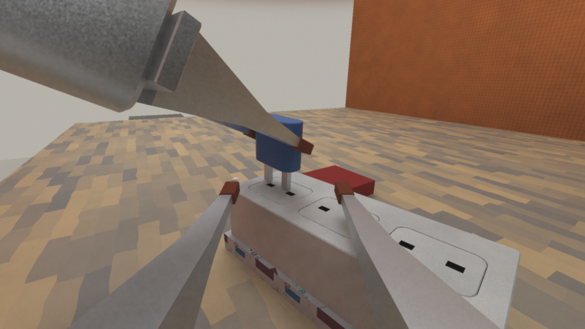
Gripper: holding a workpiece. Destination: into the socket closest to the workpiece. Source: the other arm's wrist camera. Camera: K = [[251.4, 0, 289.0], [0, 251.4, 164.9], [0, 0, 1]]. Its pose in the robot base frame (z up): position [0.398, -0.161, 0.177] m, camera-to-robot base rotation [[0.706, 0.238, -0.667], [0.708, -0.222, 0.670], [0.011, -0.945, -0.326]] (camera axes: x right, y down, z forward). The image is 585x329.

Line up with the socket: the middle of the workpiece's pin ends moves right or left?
right
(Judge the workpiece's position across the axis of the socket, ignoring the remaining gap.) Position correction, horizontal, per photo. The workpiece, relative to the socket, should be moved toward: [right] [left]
Right
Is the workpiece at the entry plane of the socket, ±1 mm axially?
yes
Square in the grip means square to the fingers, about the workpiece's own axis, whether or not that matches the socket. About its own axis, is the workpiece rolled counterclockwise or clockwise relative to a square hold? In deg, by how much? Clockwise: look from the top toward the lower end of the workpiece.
clockwise, 3°
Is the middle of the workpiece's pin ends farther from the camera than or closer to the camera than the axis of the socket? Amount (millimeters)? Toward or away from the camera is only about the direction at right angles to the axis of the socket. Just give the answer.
farther, 7 mm
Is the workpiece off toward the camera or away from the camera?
away from the camera
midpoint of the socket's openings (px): [280, 189]
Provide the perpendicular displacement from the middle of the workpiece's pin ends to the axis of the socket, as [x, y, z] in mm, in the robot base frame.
[6.8, -2.7, 0.0]
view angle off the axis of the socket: 66°
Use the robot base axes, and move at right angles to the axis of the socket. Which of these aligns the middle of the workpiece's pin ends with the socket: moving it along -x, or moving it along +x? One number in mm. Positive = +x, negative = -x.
7
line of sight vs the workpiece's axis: 65°
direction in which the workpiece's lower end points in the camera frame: [-0.04, 0.94, 0.35]
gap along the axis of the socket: 1 mm
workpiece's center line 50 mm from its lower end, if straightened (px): [276, 121]
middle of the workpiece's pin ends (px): [276, 184]
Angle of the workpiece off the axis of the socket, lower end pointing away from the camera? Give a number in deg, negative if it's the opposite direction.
2
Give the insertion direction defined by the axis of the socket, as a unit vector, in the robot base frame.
[0.00, 0.00, -1.00]
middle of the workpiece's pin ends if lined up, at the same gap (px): [280, 188]
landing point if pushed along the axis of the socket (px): [276, 185]
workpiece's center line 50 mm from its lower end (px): [278, 122]
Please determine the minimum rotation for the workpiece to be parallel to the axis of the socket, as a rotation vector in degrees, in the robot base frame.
[0, -2, 0]
